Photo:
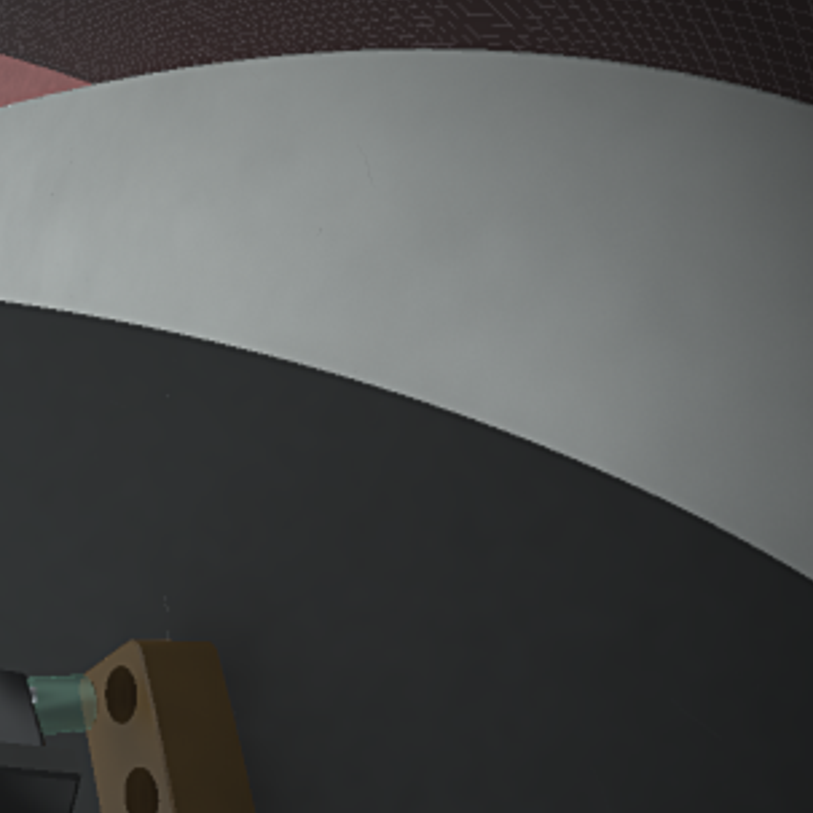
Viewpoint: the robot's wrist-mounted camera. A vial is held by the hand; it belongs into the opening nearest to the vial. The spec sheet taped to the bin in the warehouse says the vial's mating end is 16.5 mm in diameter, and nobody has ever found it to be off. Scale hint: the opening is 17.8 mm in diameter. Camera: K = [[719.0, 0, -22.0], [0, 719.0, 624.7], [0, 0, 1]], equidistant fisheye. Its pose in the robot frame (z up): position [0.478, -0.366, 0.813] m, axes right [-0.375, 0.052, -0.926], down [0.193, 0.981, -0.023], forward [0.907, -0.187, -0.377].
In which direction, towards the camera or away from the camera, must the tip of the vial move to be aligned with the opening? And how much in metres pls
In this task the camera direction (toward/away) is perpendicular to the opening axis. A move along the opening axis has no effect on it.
Towards, 0.001 m
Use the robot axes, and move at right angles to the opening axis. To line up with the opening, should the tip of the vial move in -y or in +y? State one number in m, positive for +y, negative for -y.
-0.002
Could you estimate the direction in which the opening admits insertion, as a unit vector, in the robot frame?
[0.00, 0.00, -1.00]
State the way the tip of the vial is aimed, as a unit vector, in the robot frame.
[-0.11, -0.04, -0.99]
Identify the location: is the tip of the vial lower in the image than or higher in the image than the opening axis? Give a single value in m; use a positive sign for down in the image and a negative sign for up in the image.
0.002
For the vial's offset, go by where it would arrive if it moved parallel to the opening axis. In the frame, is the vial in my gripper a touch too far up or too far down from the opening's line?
down
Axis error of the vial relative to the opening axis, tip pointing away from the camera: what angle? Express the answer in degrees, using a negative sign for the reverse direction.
-6
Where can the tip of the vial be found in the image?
(86, 702)
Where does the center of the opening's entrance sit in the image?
(120, 694)
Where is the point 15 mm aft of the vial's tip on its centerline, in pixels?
(39, 706)
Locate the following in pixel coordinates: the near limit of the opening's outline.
(137, 694)
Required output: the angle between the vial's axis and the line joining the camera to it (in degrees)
65 degrees
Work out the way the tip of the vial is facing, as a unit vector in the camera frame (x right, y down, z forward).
[0.96, -0.04, 0.28]
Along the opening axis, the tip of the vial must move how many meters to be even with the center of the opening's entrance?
0.011 m
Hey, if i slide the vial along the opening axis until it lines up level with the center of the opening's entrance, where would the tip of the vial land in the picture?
(118, 701)
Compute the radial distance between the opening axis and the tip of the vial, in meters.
0.002 m
